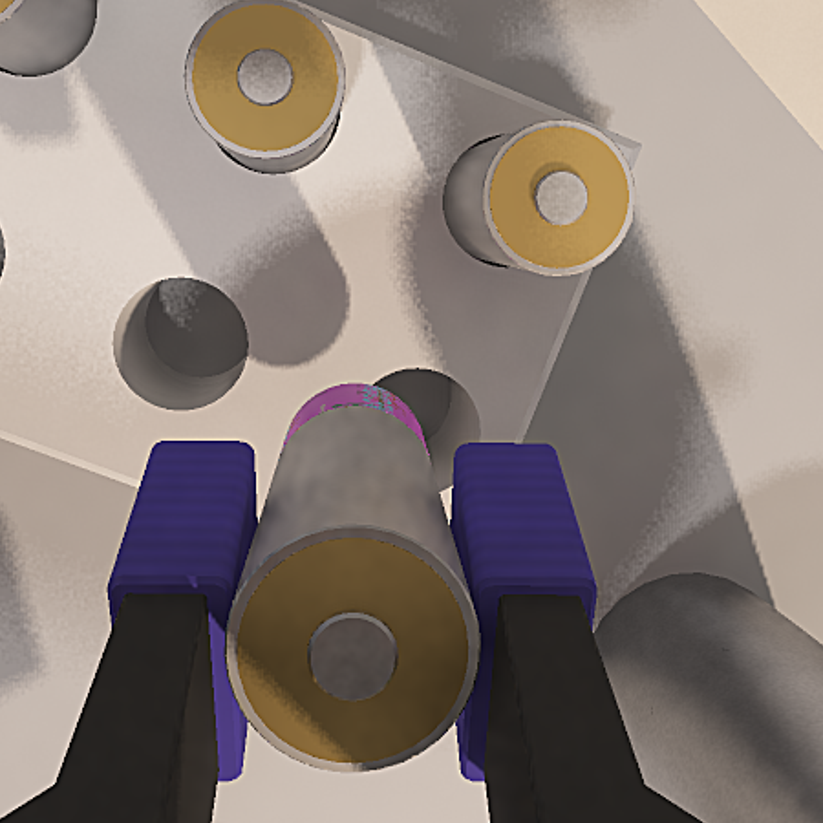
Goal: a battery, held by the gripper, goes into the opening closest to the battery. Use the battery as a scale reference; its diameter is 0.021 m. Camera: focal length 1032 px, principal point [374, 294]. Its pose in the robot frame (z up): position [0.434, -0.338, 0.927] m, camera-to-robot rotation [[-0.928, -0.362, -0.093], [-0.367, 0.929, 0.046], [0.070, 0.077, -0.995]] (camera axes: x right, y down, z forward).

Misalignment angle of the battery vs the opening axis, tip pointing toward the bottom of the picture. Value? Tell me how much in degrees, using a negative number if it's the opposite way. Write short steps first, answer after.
Tip at [354, 452]
50 mm back along its center line: [353, 567]
If it were straight, that would be at [379, 565]
The difference has a component of 1.2 px toward the bottom of the picture
At about 9.7 px/mm, that's 1.2 / 9.7 = 0.1 mm
Its back end leans asin(0.1 / 50) = 0° that way
Answer: 0

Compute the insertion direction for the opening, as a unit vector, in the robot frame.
[0.00, 0.00, -1.00]

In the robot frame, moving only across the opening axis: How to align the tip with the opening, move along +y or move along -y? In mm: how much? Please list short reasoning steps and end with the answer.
Move right ≈ 11.3 mm, along [-0.93, -0.37, 0.00]
Move toward the bottom of the picture ≈ 1.5 mm, along [-0.37, 0.93, 0.00]
y: 11.3 × -0.37 + 1.5 × 0.93 = -2.8 mm
Answer: -y, 2.8 mm

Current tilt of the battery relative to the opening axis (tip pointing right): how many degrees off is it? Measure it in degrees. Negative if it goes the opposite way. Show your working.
Tip at [354, 452]
50 mm back along its center line: [353, 567]
If it were straight, that would be at [379, 565]
The difference has a component of 25.9 px left
At about 9.91 px/mm, that's 25.9 / 9.91 = 2.6 mm
Its back end leans asin(2.6 / 50) = 3° that way, so its tip points right
Answer: 3

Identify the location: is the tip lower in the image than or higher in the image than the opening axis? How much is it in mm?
higher, 1.5 mm

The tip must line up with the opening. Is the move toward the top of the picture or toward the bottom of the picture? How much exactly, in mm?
down, 1.5 mm

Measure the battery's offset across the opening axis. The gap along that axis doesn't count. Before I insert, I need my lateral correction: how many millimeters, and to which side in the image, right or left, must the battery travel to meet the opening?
11.3 mm, right

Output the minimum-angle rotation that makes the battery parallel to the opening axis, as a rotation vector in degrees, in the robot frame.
[1, -3, 0]
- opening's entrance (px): [415, 433]
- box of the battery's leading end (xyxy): [284, 382, 424, 520]
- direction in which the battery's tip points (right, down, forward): [-0.02, -0.08, 1.00]
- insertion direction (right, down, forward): [-0.07, -0.08, 0.99]
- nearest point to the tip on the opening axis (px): [430, 460]
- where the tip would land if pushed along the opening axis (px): [348, 425]
